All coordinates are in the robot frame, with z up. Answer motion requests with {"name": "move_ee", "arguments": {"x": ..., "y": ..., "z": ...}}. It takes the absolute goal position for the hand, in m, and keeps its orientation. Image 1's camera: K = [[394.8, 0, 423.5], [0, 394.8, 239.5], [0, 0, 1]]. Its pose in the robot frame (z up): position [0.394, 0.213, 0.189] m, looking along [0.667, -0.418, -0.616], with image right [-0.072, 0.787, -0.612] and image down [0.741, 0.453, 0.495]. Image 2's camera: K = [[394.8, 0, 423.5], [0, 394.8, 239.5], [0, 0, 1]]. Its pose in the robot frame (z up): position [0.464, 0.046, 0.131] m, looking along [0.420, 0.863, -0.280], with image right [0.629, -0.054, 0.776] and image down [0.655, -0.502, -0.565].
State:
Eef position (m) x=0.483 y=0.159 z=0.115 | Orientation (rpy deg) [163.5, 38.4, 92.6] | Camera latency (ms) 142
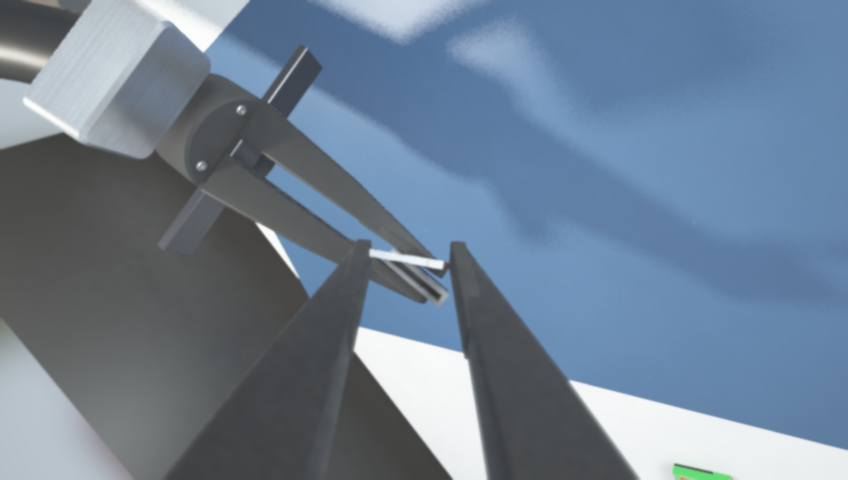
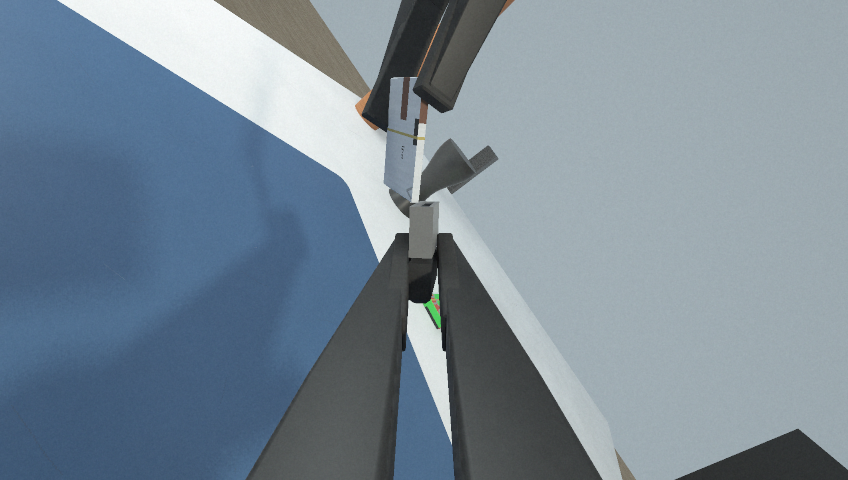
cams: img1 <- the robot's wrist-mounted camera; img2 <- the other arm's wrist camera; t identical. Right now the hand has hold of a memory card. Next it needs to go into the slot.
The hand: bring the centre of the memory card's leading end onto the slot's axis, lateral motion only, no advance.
{"name": "move_ee", "arguments": {"x": 0.488, "y": 0.158, "z": 0.121}}
